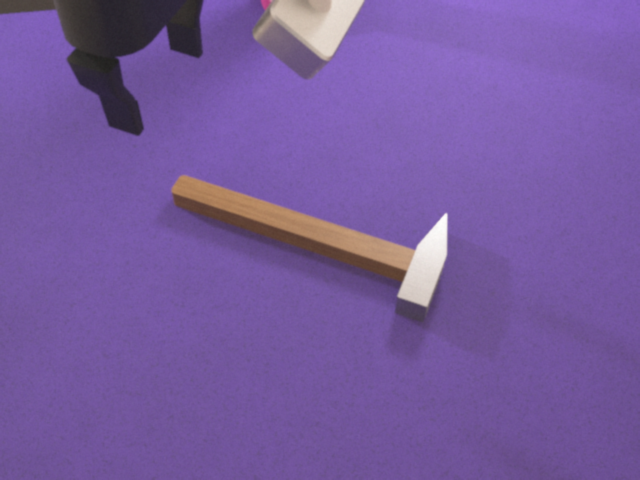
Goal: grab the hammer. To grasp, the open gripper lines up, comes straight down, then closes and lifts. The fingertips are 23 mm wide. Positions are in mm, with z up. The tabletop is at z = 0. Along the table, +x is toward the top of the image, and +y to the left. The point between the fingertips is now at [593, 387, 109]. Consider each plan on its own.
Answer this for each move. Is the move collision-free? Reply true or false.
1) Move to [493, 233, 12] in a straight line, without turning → false
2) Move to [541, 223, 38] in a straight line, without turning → true
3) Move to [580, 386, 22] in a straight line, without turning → true
